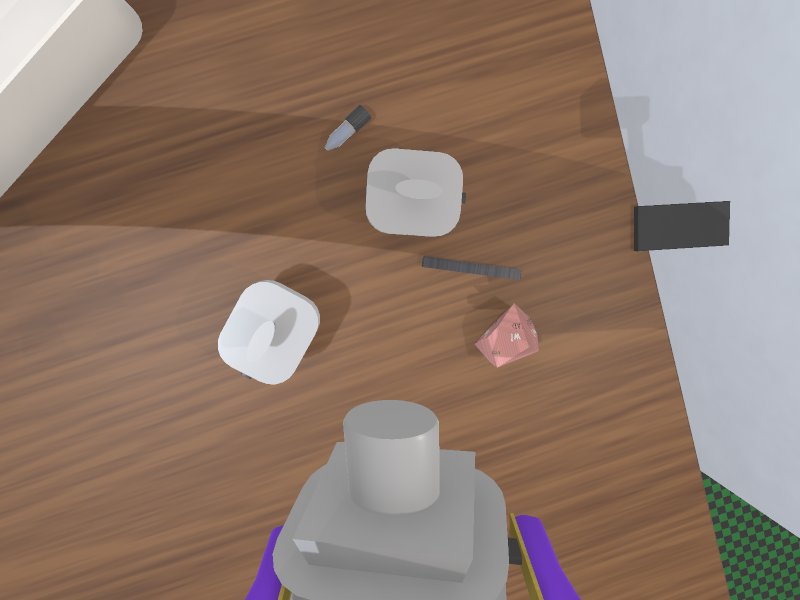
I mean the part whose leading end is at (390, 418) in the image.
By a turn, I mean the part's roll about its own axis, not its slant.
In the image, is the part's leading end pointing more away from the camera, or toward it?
Toward

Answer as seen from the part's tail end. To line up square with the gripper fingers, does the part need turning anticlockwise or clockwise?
Clockwise
